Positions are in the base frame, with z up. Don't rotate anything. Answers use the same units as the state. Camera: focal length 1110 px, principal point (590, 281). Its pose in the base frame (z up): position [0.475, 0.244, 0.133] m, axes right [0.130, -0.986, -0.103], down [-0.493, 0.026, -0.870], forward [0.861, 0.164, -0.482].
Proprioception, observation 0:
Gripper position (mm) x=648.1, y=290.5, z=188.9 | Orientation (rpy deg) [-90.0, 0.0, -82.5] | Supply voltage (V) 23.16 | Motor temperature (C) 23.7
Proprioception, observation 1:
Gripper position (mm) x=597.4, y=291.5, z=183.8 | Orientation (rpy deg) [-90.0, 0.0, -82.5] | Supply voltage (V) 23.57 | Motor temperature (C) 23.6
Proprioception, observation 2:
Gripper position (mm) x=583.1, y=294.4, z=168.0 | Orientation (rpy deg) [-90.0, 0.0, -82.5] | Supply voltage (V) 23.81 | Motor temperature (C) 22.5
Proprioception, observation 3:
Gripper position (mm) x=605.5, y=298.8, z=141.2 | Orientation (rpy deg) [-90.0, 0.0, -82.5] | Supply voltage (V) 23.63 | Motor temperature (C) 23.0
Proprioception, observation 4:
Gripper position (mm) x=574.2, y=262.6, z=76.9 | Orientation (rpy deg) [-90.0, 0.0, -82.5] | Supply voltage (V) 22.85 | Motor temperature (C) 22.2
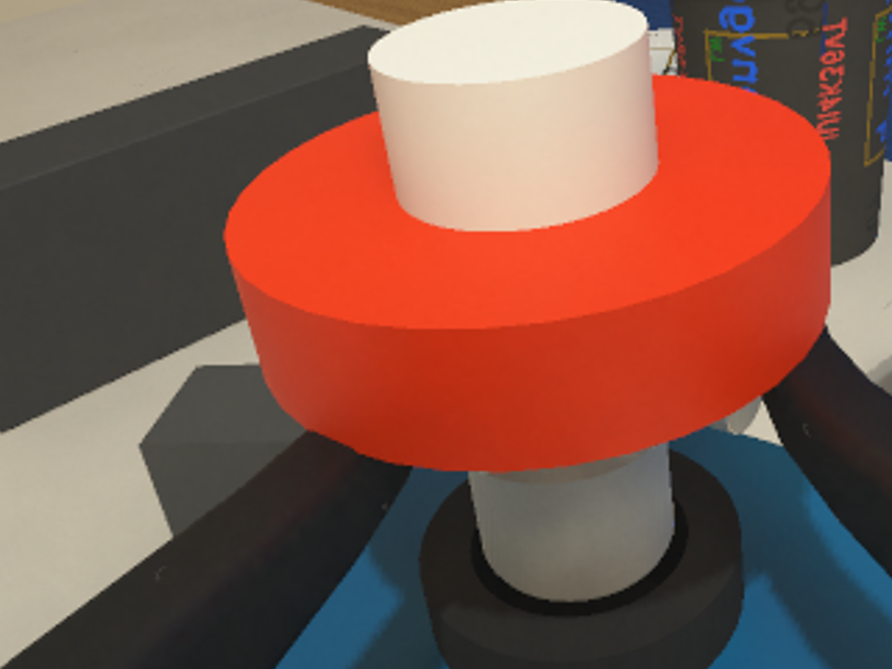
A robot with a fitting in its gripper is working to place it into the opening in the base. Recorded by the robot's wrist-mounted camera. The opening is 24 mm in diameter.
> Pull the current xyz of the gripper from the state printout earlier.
x=574.2, y=262.6, z=76.9
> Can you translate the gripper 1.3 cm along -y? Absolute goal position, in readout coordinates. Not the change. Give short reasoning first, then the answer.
Now at x=574.2, y=262.6, z=76.9
Move by x=0.0, y=-13.0, z=0.0
x: 574.2 + 0.0 = 574.2
y: 262.6 - 13.0 = 249.6
z: 76.9 + 0.0 = 76.9
Answer: x=574.2, y=249.6, z=76.9
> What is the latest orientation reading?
[-90.0, 0.0, -82.5]
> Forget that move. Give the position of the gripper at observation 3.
x=605.5, y=298.8, z=141.2
